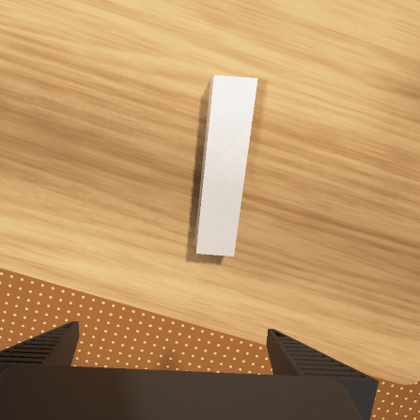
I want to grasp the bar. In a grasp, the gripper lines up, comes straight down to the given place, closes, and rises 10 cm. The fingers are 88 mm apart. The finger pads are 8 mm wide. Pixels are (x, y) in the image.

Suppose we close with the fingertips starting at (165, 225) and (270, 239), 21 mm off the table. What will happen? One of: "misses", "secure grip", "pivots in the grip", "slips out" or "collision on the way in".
secure grip
